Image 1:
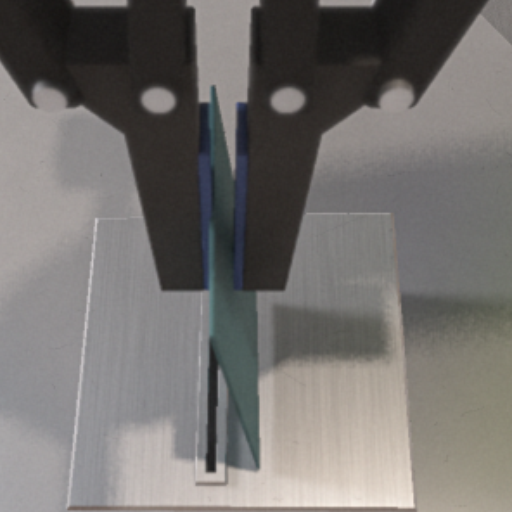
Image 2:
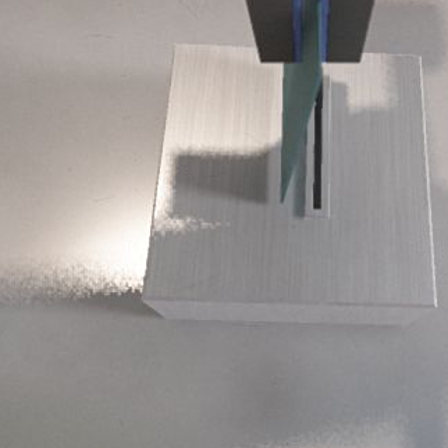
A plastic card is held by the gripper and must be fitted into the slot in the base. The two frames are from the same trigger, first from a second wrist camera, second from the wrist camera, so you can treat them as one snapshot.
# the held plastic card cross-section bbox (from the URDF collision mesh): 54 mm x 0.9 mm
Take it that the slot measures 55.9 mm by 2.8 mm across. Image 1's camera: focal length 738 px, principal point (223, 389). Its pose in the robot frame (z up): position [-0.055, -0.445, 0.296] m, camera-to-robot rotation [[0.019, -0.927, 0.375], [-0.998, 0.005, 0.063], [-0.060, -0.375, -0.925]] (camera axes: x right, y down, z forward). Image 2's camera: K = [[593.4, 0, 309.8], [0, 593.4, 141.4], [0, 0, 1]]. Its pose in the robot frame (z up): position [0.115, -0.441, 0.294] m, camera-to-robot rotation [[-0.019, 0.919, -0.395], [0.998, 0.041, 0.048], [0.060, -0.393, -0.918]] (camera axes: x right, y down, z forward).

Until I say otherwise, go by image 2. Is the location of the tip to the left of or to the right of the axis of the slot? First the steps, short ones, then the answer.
Tip at (282, 131), slot at (318, 134)
Gap along the axis ≈ 0.5 mm
Pushed straight in, it lands at (282, 132)
Its miss has a component of 35.3 px left
Scale that way ≈ 2.78 px/mm
Offset = 35.3 / 2.78 = 12.7 mm
Answer: Left

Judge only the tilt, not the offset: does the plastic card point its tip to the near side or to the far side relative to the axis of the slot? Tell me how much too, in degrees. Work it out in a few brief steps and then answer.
Tip at (282, 131)
50 mm back along its center line: (299, 58)
If it were straight, that would be at (286, 59)
The difference has a component of 3.0 px to the far side
At about 3.06 px/mm, that's 3.0 / 3.06 = 1.0 mm
Its tail end leans asin(1.0 / 50) = 1° that way, so its tip points to the near side
Answer: Near side, 1 degree

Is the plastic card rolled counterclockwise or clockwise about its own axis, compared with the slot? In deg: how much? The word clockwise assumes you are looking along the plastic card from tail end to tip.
Counterclockwise, 1 degree

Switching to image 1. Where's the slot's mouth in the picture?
(213, 379)

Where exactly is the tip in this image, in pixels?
(257, 378)

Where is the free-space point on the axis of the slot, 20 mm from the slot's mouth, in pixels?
(207, 349)

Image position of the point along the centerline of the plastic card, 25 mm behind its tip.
(247, 342)

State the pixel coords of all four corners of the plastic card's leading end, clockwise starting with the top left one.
(254, 299), (257, 299), (260, 464), (257, 464)

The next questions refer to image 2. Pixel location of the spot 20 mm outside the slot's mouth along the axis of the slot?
(322, 109)

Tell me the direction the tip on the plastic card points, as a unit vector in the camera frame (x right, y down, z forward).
[-0.14, 0.40, 0.91]

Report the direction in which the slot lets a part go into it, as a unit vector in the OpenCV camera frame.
[-0.06, 0.39, 0.92]

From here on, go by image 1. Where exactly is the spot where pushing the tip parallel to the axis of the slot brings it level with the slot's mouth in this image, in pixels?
(257, 379)

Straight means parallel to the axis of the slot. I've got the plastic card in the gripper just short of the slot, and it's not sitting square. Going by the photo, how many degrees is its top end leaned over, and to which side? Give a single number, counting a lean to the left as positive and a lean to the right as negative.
4°
